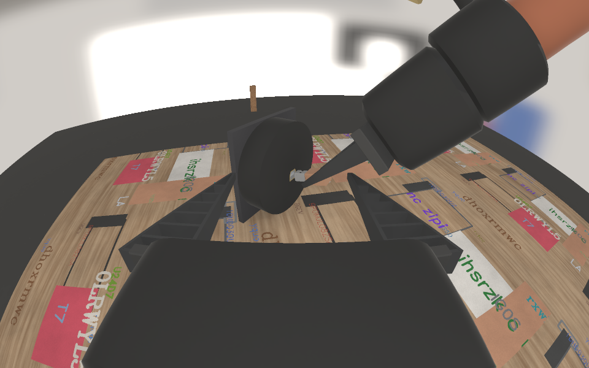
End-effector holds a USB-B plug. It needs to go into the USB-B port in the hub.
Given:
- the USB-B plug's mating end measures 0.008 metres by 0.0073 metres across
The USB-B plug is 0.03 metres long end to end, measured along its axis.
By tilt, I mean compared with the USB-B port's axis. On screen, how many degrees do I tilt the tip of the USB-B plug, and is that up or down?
12°, up
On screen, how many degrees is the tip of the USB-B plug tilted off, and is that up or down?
12°, down
